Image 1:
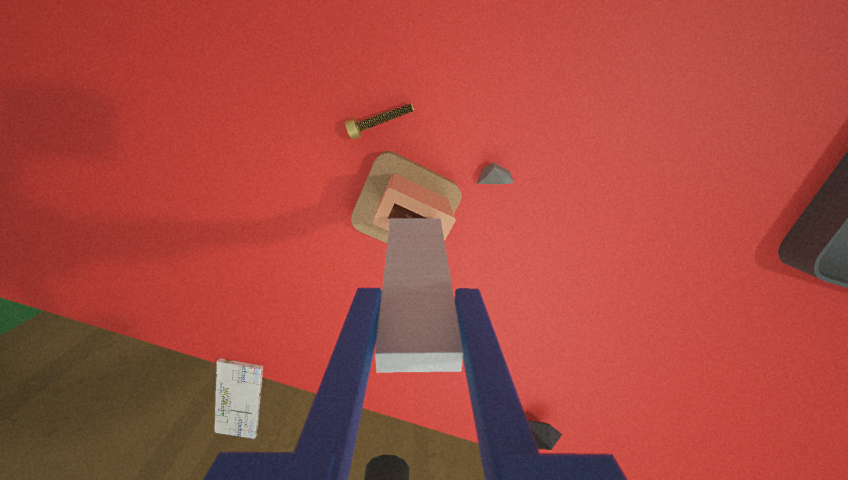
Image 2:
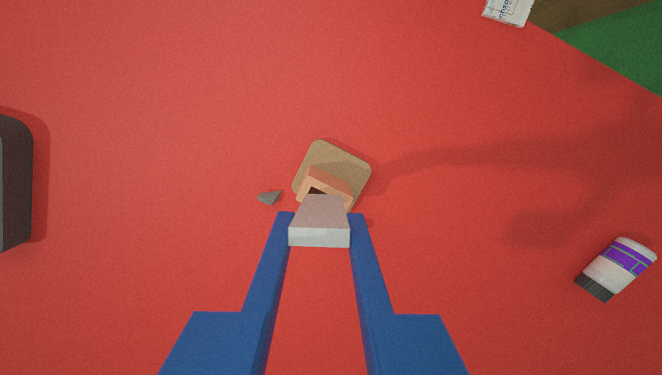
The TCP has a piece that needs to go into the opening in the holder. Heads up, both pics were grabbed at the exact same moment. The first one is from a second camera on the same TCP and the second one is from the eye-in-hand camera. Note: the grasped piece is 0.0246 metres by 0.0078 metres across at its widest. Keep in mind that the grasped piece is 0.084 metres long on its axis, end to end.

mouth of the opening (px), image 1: (414, 221)
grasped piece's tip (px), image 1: (415, 225)
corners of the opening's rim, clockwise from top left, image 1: (394, 203), (440, 224), (432, 238), (387, 218)
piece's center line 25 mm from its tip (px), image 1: (416, 252)
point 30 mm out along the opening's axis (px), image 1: (413, 243)
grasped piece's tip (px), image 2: (323, 199)
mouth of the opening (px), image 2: (324, 198)
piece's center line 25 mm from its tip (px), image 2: (322, 207)
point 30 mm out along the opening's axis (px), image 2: (324, 214)
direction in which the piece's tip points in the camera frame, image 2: [0.00, -0.14, 0.99]
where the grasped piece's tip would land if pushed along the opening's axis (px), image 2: (323, 197)
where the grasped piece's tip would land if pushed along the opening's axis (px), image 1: (415, 222)
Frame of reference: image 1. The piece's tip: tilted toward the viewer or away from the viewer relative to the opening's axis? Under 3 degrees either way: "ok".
toward
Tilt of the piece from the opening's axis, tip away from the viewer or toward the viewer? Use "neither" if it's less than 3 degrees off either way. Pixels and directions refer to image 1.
toward
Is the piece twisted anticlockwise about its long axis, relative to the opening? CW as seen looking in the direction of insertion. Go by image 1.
yes
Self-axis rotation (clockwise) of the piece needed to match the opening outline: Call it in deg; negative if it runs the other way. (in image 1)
+25
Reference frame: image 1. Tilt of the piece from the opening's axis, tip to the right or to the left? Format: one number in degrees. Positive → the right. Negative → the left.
-1
